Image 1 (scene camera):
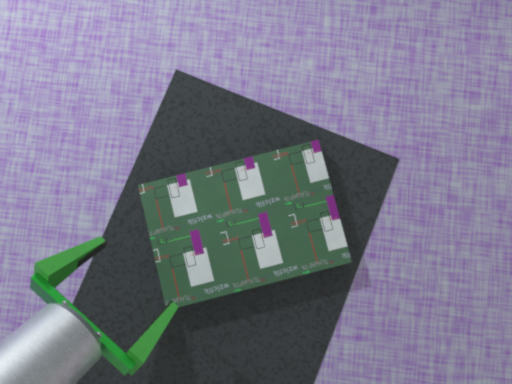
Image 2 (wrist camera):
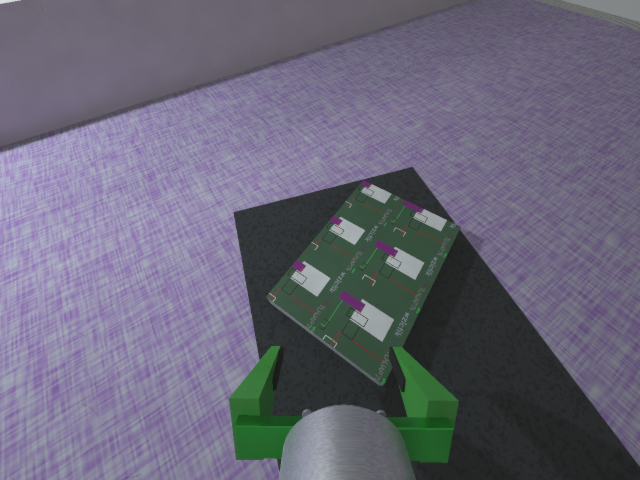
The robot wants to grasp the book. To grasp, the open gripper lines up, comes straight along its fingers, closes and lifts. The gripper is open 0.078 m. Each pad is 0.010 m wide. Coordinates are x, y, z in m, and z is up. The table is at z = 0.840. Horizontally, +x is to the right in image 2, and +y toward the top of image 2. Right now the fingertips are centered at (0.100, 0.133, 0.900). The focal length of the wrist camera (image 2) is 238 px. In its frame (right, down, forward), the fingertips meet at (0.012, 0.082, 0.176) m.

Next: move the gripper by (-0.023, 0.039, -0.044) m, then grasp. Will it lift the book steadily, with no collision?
No.

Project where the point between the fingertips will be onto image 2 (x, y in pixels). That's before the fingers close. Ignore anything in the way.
(309, 313)

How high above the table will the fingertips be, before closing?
0.016 m
